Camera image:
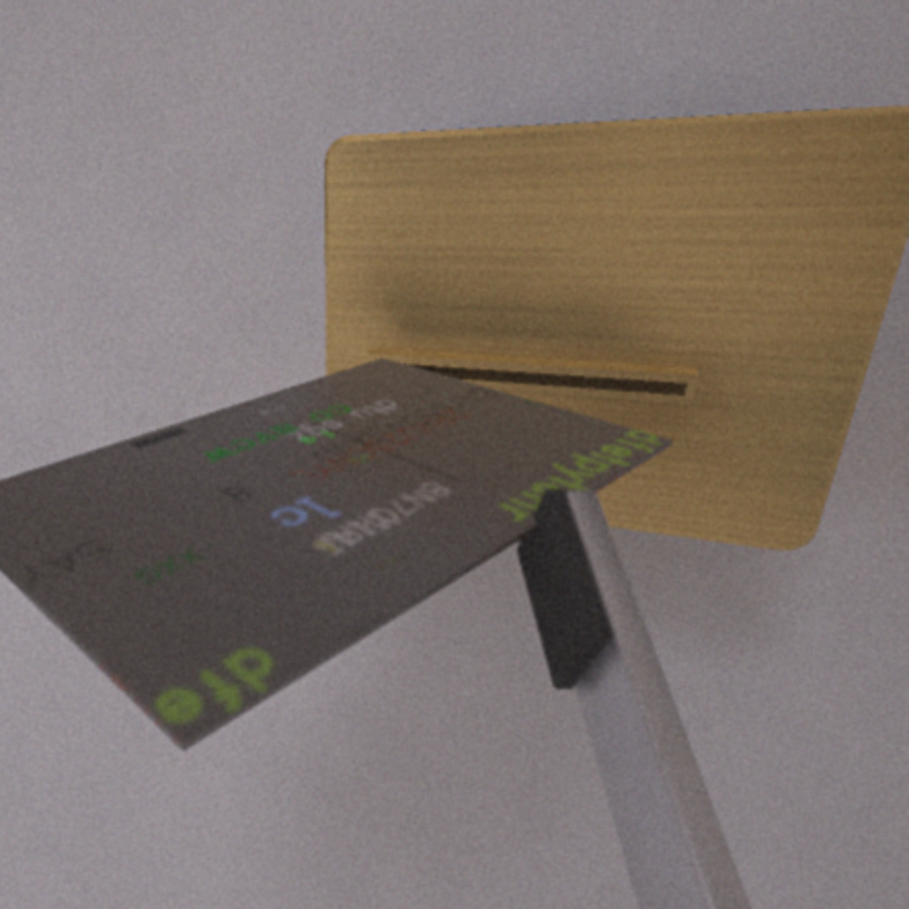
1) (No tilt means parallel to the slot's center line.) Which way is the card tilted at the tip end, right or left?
Right
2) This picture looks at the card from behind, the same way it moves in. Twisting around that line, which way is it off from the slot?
Clockwise.
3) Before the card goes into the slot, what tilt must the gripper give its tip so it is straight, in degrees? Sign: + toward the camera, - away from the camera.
-8°
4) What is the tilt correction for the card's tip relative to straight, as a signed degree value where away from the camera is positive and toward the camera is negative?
+8°
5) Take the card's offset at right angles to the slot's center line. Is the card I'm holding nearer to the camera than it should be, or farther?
It's nearer than it should be.
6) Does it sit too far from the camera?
No.
